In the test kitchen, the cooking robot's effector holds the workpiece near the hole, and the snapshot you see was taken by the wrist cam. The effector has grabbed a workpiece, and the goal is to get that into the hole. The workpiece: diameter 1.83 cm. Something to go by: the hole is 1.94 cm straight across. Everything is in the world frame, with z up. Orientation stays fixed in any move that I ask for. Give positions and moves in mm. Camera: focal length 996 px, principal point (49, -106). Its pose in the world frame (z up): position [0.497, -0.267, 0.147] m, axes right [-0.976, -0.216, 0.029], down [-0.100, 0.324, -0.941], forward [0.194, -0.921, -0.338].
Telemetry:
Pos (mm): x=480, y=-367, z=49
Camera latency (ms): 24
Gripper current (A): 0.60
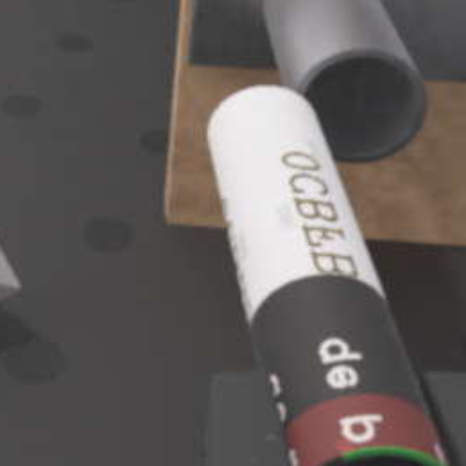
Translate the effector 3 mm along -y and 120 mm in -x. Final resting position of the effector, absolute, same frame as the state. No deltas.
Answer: x=360, y=-370, z=49

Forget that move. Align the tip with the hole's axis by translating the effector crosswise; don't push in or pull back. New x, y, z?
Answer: x=464, y=-369, z=54
